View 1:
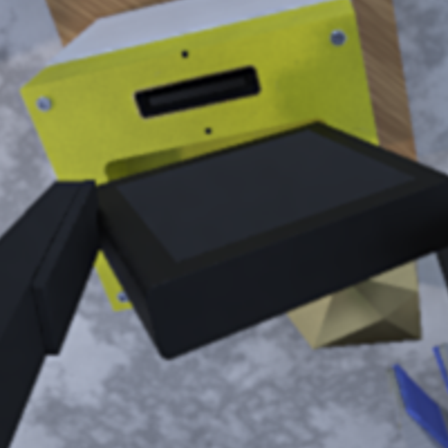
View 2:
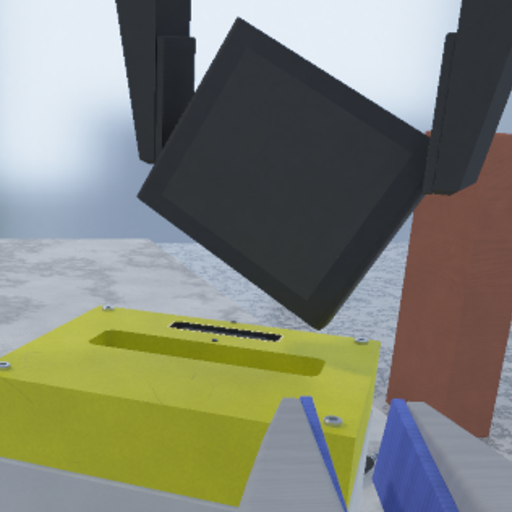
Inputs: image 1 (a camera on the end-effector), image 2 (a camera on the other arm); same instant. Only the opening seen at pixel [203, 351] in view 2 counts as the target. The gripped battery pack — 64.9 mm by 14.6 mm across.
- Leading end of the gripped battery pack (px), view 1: (215, 178)
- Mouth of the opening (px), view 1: (218, 165)
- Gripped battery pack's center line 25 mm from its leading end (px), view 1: (257, 210)
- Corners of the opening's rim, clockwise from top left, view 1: (101, 162), (325, 115), (337, 168), (120, 212)
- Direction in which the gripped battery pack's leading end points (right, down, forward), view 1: [-0.44, -0.27, 0.85]
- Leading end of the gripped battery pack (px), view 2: (231, 259)
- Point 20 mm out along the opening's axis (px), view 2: (208, 282)
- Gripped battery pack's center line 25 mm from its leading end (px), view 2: (280, 182)
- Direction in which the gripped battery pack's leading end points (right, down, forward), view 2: [-0.49, 0.77, 0.41]
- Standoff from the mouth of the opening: 26 mm
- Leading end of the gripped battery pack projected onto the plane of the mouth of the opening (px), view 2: (225, 345)
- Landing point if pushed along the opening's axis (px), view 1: (225, 138)

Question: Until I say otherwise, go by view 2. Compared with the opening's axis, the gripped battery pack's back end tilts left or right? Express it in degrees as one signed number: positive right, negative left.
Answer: +28

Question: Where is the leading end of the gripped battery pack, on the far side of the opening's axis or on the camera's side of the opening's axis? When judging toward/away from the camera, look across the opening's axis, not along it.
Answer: Far side

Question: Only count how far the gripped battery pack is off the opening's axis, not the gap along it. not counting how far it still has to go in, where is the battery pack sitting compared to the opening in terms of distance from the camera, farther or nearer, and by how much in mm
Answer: farther, 7 mm

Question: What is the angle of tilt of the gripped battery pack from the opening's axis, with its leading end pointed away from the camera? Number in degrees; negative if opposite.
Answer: +7

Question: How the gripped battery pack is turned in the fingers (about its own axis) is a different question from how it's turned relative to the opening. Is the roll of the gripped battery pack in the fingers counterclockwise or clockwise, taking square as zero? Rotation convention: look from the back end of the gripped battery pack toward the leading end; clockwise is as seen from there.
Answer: Counterclockwise

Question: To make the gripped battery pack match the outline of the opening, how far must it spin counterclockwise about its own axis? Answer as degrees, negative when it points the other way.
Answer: +6
